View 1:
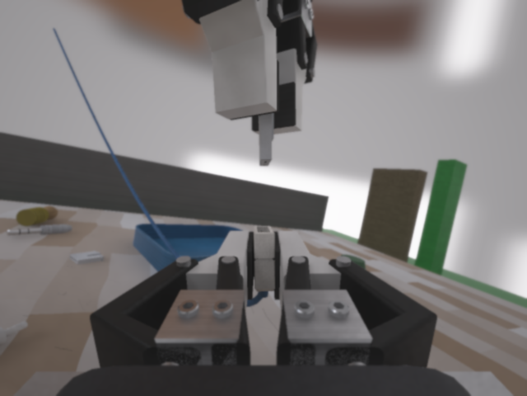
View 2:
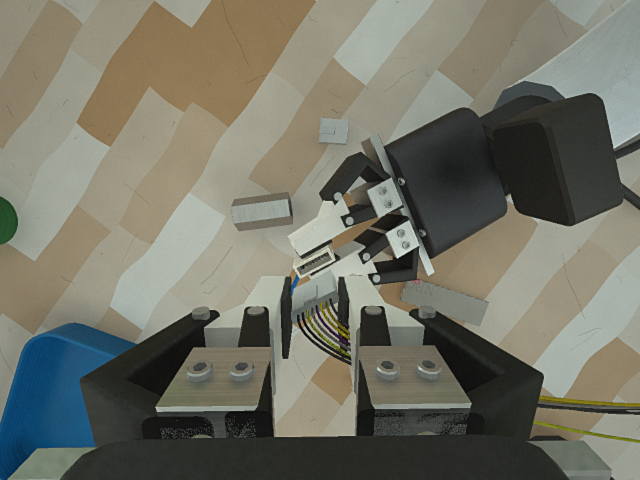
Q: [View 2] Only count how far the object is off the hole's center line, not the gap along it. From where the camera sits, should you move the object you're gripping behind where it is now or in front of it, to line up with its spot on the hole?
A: Behind
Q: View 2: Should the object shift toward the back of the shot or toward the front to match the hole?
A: Toward the back
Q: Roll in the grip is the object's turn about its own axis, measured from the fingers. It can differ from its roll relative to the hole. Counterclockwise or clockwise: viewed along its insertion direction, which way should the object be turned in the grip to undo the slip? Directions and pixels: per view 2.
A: It should be turned clockwise in the grip.
